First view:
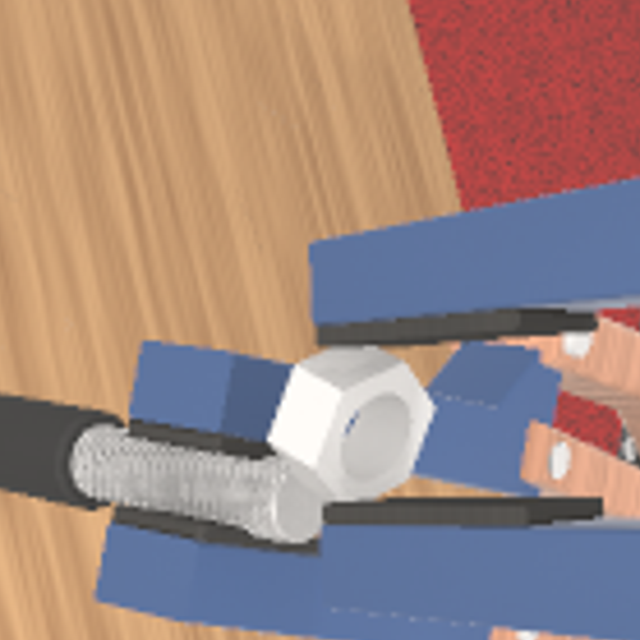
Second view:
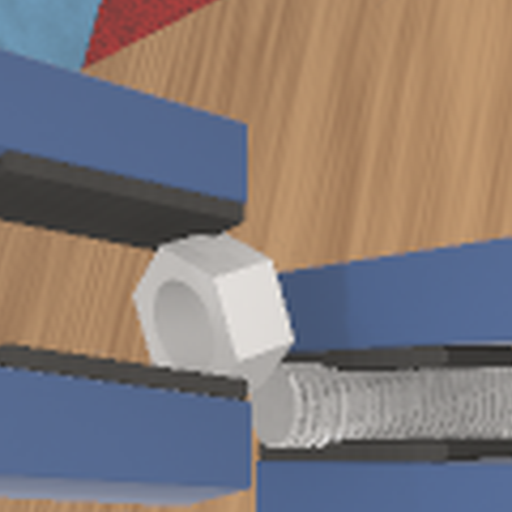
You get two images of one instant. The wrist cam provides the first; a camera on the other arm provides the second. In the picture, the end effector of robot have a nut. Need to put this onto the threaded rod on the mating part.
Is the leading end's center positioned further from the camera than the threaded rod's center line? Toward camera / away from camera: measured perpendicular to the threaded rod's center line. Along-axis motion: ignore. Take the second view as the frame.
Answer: Yes

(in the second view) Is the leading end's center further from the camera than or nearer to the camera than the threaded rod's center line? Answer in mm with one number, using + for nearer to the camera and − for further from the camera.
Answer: -2

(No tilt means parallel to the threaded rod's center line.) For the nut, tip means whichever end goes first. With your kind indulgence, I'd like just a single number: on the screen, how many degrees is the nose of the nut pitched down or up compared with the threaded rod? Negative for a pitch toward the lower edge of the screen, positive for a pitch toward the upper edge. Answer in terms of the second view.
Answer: +15.5°

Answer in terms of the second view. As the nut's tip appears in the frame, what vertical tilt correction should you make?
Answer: Tip tilted down

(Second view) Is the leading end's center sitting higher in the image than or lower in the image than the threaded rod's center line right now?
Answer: Higher
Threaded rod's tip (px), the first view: (303, 503)
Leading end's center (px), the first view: (327, 409)
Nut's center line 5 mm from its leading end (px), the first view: (363, 429)
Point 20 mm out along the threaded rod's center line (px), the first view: (464, 536)
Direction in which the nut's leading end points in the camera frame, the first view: [-0.67, -0.39, 0.63]
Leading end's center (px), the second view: (242, 307)
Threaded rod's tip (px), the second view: (271, 405)
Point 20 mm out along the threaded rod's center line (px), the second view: (77, 411)
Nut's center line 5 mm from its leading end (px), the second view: (199, 321)
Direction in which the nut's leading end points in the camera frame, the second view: [0.74, -0.30, 0.60]
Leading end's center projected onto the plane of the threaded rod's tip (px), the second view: (260, 307)
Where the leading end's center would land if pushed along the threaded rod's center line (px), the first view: (311, 407)
